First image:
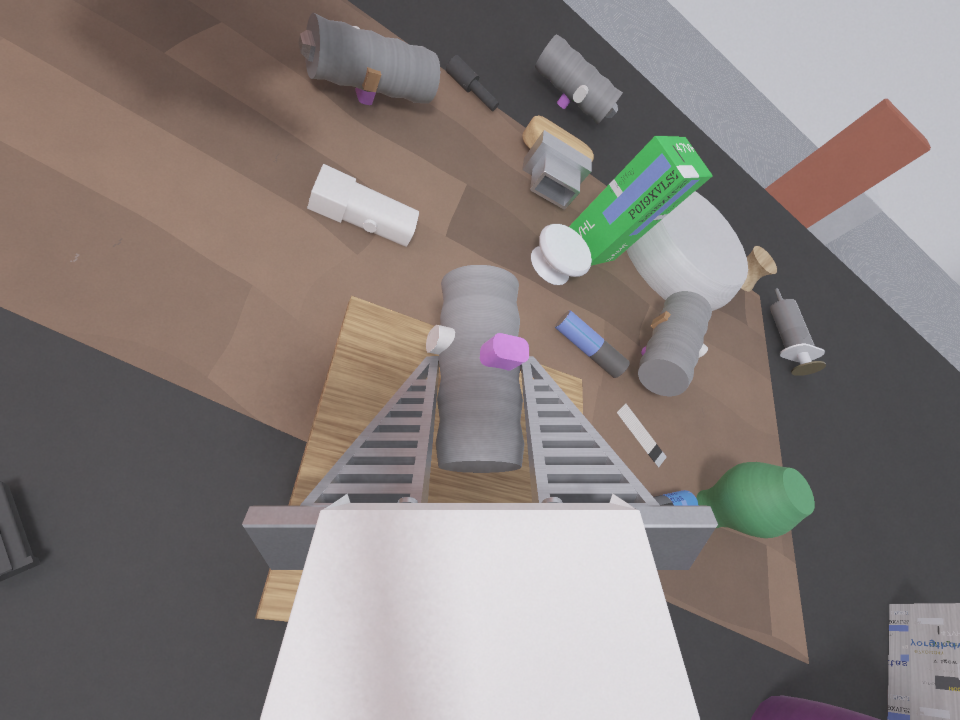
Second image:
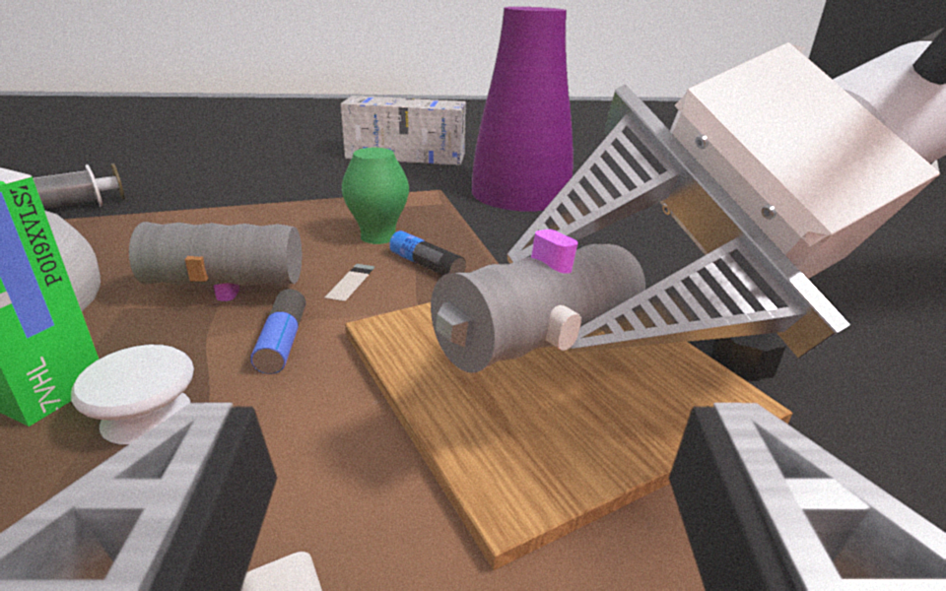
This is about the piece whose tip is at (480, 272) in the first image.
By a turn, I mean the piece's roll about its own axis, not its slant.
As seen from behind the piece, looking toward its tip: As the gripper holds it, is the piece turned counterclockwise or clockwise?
clockwise
